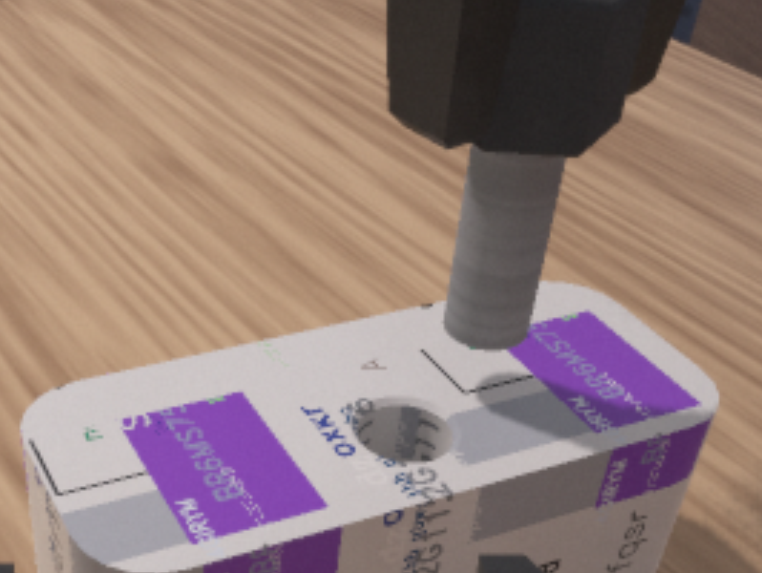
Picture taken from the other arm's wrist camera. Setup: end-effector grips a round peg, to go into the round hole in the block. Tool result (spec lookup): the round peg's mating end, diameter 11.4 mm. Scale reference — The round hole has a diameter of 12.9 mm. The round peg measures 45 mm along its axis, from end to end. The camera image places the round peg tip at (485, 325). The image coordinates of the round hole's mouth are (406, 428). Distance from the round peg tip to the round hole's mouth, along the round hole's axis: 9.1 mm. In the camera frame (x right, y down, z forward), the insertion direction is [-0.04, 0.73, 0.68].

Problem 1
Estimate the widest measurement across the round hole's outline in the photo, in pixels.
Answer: 97

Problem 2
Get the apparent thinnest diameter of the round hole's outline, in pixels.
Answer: 57

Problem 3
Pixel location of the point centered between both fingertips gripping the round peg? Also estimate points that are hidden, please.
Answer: (523, 108)

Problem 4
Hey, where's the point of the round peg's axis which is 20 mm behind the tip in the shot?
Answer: (511, 188)

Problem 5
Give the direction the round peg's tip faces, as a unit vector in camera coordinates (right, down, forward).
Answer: [-0.02, 0.71, 0.71]

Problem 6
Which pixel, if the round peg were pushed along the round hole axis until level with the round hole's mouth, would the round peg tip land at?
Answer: (474, 381)

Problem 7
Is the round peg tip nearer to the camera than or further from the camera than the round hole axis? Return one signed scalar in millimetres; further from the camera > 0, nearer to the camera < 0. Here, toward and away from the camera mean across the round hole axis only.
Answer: 13.4

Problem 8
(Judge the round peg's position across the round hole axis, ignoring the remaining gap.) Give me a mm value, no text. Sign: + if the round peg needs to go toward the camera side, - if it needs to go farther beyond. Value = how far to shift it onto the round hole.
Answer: 13.4

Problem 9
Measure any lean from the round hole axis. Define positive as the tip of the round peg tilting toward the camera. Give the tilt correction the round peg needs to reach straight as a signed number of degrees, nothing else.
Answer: 2

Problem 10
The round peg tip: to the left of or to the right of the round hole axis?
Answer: Right

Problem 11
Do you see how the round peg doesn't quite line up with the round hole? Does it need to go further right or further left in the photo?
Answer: It needs to go further left.

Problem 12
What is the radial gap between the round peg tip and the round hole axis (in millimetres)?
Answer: 15.6
